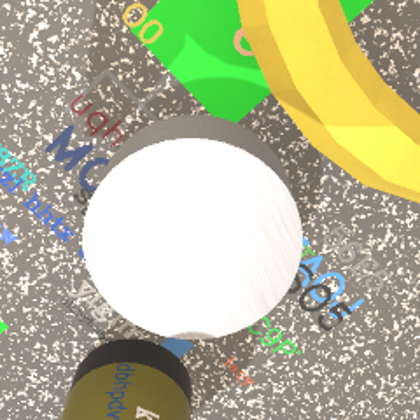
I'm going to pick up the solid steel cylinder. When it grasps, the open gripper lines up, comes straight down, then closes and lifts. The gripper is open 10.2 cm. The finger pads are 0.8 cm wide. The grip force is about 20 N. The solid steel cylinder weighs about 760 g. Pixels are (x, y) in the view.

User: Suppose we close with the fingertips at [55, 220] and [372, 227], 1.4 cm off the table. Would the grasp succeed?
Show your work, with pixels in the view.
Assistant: Way in: clear.
The fingers overlap it by 1.4 cm from their tips.
Width at the pads: 6.6 cm
Once gripped, the pads press on it head-on.
Weight: about 760 g
Center of mass: [193, 225], 0.1 cm horizontally from the middle of where it's gripped
The pads can hold that.
Answer: Yes.
